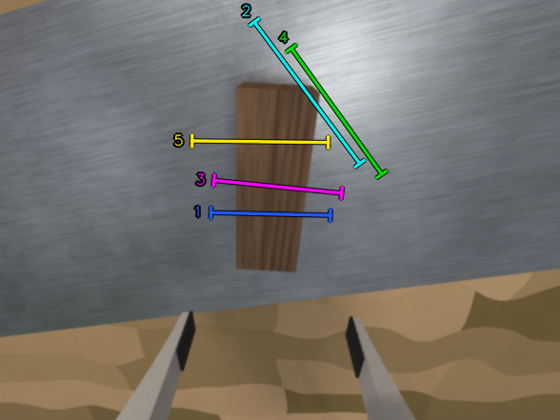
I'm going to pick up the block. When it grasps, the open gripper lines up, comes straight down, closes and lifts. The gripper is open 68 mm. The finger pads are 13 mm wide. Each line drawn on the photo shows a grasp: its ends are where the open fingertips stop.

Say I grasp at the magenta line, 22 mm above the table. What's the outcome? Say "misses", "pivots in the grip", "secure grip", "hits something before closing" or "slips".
secure grip
